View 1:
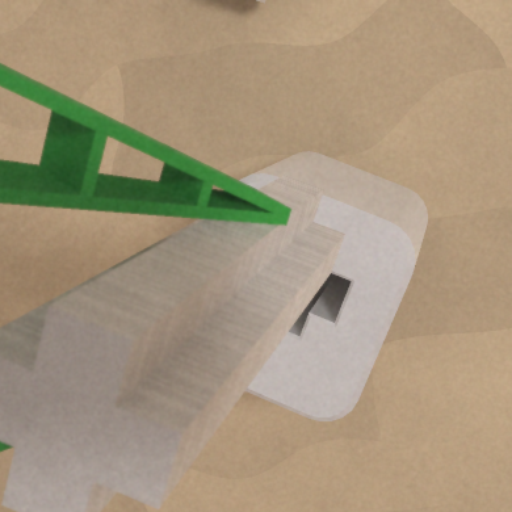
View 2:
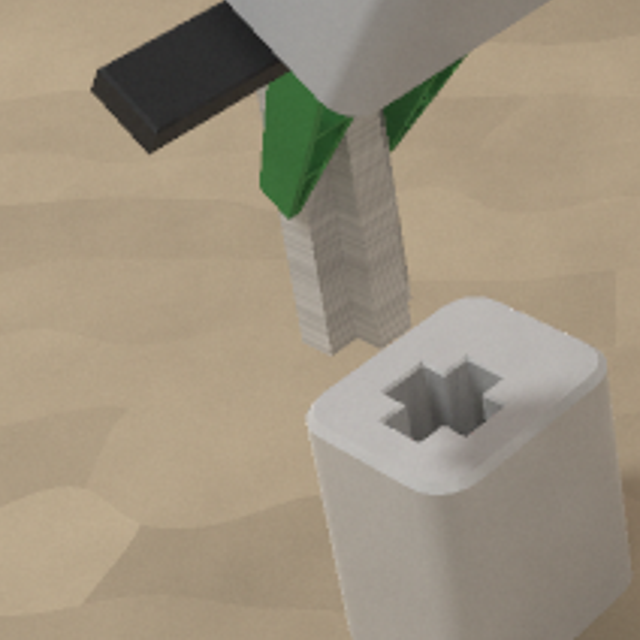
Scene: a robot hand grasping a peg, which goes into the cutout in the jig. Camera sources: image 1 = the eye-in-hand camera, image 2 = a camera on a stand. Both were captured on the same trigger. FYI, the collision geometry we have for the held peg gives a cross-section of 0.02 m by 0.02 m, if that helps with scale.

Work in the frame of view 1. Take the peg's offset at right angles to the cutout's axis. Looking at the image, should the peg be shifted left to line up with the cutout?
Yes

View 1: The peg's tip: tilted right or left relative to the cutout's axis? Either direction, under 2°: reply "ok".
ok

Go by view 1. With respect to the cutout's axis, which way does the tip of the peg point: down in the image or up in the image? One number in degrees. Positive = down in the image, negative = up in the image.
-1

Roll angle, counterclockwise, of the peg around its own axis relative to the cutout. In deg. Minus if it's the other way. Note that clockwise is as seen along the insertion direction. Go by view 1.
2

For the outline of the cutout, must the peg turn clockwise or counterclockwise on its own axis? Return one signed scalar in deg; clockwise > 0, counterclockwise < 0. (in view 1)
2

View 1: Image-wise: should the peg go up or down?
Down
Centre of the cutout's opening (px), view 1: (295, 283)
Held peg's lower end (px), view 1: (286, 234)
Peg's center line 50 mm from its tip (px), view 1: (201, 307)
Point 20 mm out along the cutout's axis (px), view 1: (275, 306)
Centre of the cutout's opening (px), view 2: (443, 397)
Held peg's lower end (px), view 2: (358, 320)
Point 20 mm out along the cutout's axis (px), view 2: (429, 316)
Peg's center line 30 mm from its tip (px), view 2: (335, 183)
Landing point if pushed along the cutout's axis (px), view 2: (382, 451)
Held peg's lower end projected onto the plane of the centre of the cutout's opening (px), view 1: (316, 208)

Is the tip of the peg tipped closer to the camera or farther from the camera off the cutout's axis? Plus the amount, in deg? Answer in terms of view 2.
0°
